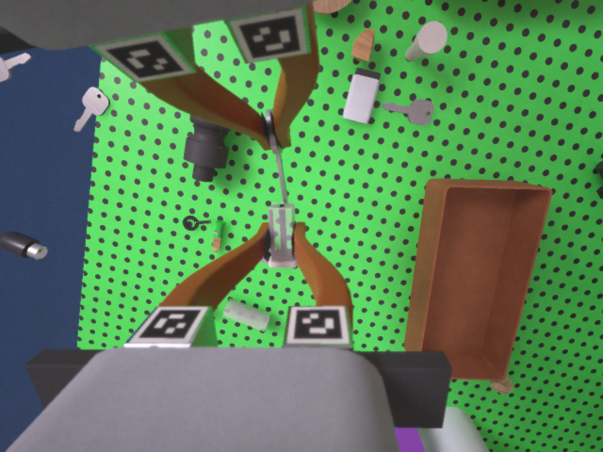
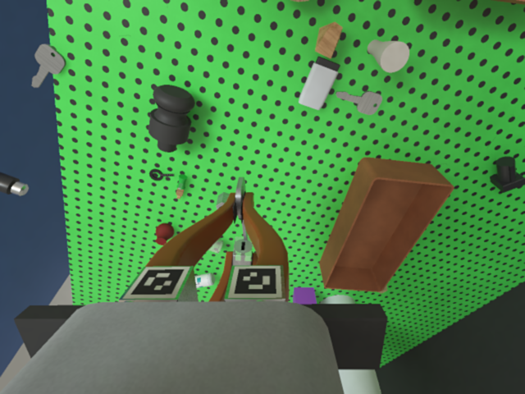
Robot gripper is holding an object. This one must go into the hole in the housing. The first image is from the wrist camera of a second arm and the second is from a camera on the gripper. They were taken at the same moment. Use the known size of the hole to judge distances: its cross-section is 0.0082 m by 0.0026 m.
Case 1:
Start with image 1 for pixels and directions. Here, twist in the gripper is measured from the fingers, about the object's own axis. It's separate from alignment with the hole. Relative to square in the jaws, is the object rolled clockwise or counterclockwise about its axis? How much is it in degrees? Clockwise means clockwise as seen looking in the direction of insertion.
Hard to tell from this view: probably between 9° clockwise and 21° counterclockwise. I'd look again from closer, or from another side.
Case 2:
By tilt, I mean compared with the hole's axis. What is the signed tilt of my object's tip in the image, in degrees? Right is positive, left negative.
6°
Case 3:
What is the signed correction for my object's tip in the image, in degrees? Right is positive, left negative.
-6°
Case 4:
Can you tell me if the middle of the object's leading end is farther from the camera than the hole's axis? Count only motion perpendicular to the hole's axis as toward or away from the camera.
Yes
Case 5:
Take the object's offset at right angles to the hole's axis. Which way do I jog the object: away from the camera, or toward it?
toward
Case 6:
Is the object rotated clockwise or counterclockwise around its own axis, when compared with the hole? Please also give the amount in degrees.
Unclear from this view: probably between 13° clockwise and 17° counterclockwise. A closer look or another angle would help.
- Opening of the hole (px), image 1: (281, 205)
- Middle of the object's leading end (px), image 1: (286, 203)
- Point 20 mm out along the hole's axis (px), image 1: (280, 169)
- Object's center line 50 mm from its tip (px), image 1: (271, 111)
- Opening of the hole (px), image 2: (243, 245)
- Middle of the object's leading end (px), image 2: (246, 239)
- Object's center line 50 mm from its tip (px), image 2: (239, 184)
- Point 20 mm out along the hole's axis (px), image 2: (243, 225)
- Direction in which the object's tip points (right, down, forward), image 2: [0.04, 0.79, 0.61]
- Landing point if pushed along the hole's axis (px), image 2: (246, 239)
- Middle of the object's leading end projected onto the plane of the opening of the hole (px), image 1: (286, 203)
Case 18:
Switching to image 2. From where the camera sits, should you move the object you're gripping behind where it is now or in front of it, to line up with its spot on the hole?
In front
